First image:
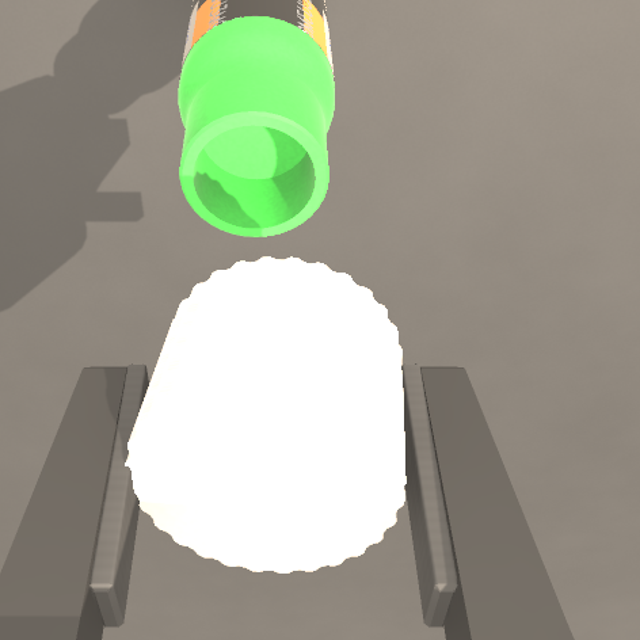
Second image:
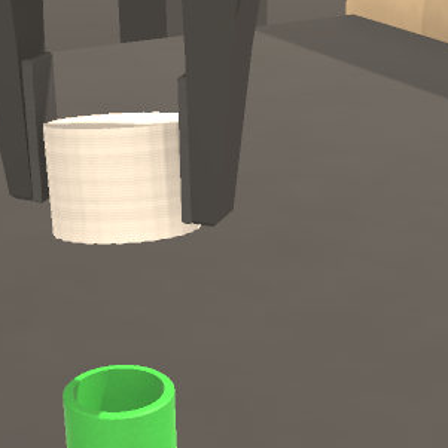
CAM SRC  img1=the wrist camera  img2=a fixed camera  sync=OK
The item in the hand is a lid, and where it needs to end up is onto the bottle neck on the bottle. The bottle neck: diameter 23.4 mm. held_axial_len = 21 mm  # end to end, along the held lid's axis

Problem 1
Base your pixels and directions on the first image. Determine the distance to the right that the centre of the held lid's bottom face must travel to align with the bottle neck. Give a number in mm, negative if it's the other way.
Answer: -4.3
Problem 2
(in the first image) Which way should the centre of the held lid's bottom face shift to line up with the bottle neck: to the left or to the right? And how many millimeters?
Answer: 4.3 mm left
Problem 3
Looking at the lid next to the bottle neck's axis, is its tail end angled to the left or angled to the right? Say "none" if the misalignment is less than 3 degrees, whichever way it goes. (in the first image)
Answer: Left
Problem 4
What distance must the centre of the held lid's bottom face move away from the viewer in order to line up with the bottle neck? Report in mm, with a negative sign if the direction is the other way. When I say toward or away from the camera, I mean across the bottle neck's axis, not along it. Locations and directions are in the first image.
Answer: -0.5
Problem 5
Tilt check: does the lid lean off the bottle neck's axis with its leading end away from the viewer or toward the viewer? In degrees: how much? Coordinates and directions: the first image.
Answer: 9 degrees away
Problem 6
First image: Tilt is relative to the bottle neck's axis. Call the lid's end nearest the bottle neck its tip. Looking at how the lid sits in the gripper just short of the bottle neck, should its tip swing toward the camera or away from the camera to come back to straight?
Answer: Its tip should swing 9° toward the camera.
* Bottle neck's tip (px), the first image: [254, 179]
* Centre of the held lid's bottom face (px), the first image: [284, 356]
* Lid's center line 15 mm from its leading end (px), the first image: [270, 441]
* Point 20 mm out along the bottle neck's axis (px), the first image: [251, 262]
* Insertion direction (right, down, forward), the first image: [0.00, -0.70, 0.71]
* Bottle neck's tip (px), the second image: [118, 389]
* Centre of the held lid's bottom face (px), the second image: [127, 228]
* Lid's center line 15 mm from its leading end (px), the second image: [121, 152]
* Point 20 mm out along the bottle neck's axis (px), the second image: [113, 303]
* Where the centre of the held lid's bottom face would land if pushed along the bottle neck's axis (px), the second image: [136, 394]
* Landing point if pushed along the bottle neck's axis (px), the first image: [282, 183]
